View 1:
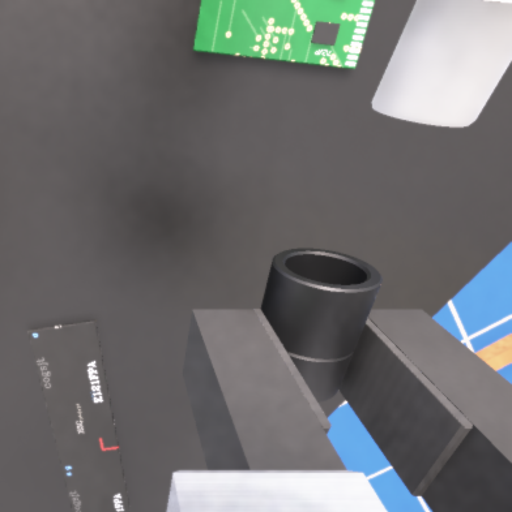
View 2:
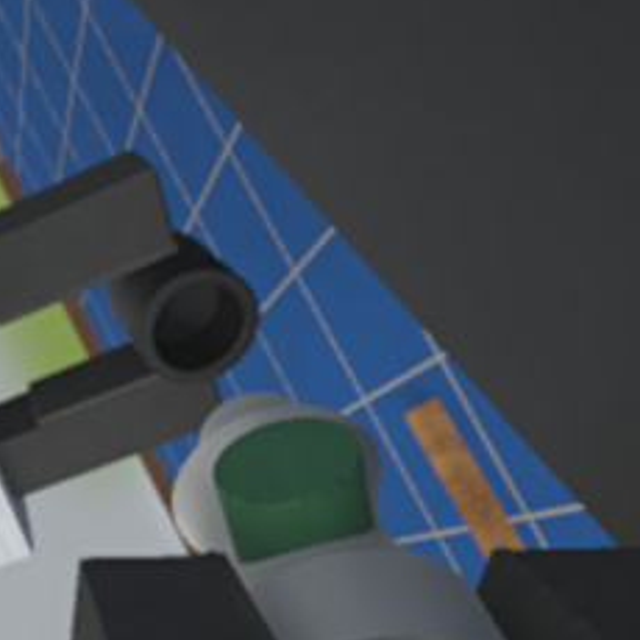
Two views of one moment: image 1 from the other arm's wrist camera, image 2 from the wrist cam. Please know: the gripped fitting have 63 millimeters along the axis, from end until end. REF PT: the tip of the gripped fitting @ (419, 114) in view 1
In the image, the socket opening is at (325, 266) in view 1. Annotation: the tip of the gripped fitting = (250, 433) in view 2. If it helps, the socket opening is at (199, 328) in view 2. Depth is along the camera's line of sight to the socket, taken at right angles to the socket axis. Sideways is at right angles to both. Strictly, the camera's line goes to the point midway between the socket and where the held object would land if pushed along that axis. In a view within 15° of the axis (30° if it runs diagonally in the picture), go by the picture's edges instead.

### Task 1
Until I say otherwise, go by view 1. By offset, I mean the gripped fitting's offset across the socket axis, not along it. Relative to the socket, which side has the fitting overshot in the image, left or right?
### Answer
Right
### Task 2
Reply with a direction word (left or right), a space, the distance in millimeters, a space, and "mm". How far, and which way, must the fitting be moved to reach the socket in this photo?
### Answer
left 5.9 mm
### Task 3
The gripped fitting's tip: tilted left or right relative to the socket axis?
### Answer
left
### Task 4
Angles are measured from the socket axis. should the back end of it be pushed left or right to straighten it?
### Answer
left
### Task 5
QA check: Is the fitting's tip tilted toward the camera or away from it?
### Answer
The tip is tilted 4.0° away from the camera.
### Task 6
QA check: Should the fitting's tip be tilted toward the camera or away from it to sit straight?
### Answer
The tip should be tilted 4.0° toward the camera.
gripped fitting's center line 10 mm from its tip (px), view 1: (459, 37)
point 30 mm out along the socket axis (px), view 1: (381, 90)
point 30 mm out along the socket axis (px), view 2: (265, 402)
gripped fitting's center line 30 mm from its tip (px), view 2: (309, 573)
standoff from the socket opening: 26.8 mm
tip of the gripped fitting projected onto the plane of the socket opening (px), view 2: (195, 364)
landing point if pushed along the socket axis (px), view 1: (360, 271)
